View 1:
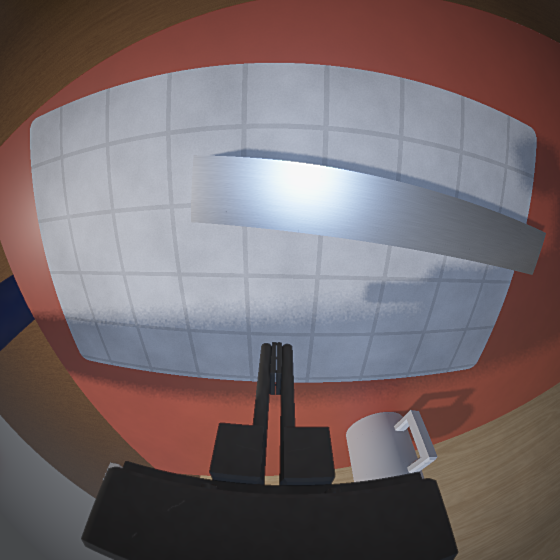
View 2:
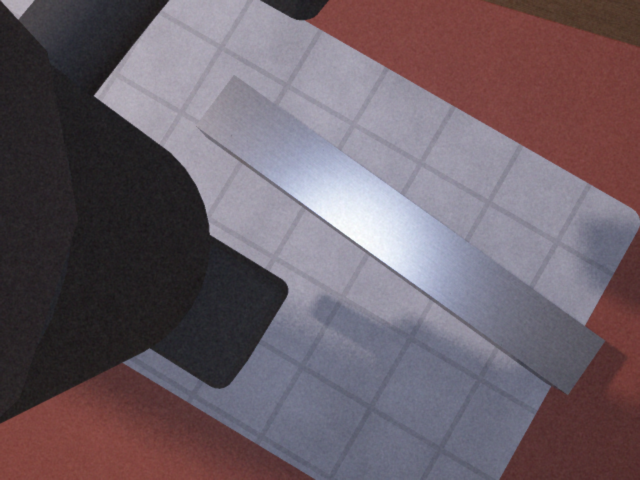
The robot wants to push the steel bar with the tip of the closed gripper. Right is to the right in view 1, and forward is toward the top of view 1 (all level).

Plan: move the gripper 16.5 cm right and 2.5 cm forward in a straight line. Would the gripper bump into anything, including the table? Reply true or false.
false
